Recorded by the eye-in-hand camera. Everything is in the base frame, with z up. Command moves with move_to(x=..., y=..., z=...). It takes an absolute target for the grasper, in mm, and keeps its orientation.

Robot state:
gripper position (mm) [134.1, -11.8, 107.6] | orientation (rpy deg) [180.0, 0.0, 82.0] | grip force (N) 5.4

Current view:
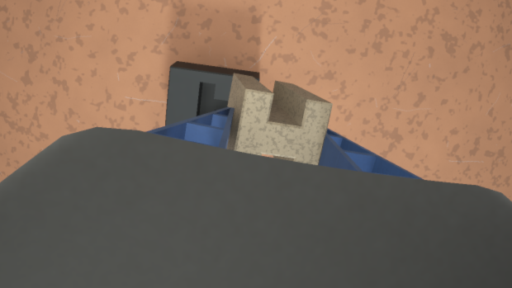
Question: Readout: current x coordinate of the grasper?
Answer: 134.1 mm
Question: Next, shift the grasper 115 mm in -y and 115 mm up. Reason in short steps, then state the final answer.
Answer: Now at [134.1, -11.8, 107.6]
Move by [0.0, -115.0, 115.0]
x: 134.1 + 0.0 = 134.1
y: -11.8 - 115.0 = -126.8
z: 107.6 + 115.0 = 222.6
=> move_to(x=134.1, y=-126.8, z=222.6)
